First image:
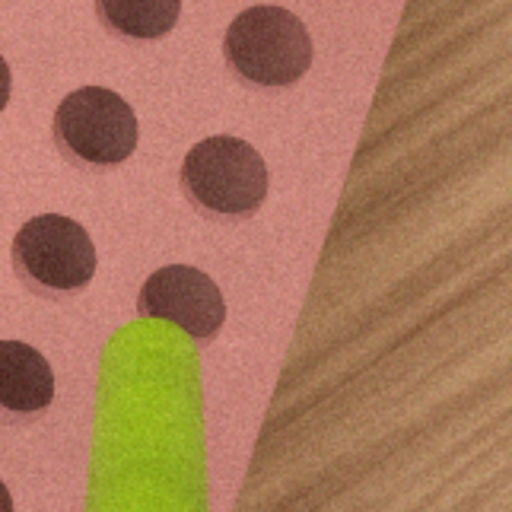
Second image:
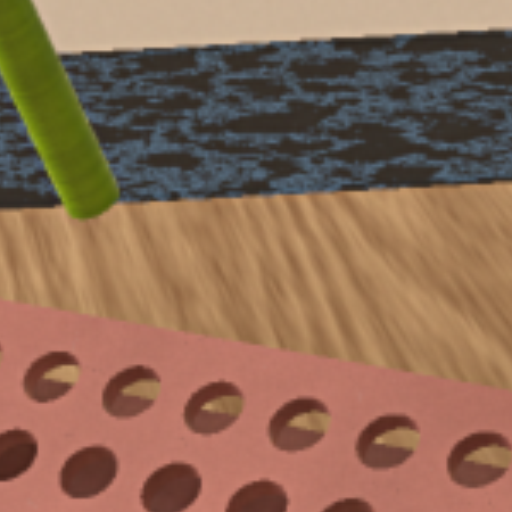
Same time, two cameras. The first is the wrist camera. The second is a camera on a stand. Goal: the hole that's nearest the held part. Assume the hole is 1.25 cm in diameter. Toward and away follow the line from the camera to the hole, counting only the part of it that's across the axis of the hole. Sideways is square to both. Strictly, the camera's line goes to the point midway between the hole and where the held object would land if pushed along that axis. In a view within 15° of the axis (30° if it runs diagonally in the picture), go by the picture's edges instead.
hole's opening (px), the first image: (224, 179)
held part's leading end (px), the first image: (149, 368)
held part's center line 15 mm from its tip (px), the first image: (148, 436)
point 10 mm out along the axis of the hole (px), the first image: (213, 202)
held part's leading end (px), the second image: (92, 199)
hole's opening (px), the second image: (213, 407)
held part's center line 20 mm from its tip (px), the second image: (53, 115)
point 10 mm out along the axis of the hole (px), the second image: (195, 378)
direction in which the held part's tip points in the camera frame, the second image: [0.40, 0.63, 0.67]
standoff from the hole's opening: 63.7 mm
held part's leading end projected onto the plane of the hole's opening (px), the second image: (214, 401)
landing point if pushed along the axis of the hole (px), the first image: (235, 180)
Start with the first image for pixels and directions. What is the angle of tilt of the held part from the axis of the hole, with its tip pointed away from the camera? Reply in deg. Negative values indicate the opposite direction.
5
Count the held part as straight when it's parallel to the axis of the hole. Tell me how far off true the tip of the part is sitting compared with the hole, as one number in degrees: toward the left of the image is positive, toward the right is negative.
9°
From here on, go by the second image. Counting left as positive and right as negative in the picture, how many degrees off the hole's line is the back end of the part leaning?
-5°
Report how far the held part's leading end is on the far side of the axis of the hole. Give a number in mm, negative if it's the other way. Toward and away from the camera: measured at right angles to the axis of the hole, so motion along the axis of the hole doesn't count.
1.4
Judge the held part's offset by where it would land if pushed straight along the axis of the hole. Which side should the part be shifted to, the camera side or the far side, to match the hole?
The camera side, 1.4 mm.
